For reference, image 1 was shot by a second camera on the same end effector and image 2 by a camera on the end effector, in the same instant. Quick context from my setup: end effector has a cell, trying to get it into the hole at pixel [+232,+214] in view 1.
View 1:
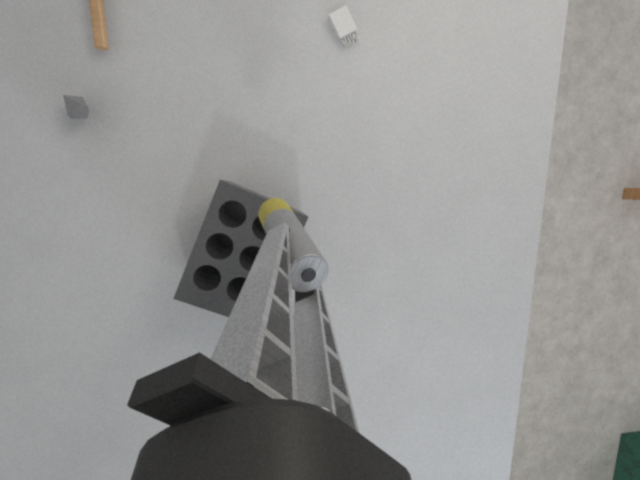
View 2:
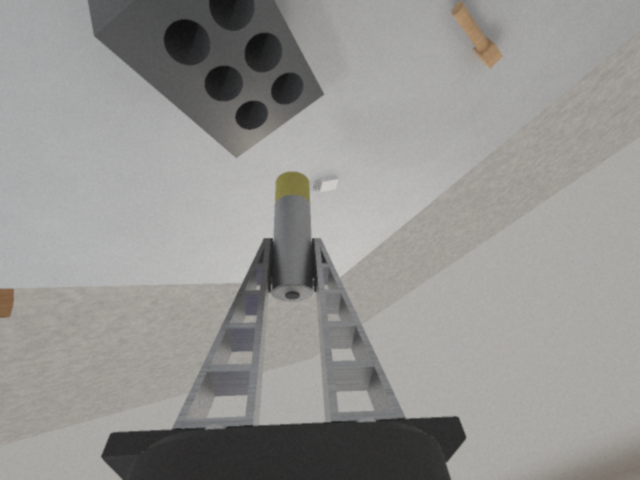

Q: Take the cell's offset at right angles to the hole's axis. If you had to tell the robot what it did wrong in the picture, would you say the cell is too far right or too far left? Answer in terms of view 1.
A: I'd say it's too far right.

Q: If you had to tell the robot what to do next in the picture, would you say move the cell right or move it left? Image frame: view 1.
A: I'd say move it left.

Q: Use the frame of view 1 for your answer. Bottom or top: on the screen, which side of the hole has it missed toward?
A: top

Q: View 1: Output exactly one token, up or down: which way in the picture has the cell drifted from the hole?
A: up

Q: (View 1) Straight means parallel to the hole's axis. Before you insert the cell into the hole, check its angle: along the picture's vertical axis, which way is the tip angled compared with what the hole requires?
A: Up

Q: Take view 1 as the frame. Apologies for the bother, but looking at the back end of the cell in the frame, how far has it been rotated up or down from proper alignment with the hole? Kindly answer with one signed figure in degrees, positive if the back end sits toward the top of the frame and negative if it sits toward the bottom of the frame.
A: -18°

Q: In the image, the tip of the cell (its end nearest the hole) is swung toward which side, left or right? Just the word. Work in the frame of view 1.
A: left

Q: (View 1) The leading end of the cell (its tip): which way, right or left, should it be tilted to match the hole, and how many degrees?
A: Right, 11°
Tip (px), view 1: (274, 212)
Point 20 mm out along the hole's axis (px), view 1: (229, 216)
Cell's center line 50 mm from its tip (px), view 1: (298, 256)
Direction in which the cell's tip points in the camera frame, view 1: [-0.33, -0.46, 0.83]
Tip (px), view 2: (292, 183)
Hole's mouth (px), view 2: (287, 89)
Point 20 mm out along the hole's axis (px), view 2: (301, 111)
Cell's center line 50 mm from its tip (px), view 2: (292, 263)
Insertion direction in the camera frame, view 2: [-0.40, -0.80, 0.45]
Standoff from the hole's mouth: 43.4 mm
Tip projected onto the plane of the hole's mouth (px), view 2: (266, 131)
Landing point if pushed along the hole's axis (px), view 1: (273, 207)
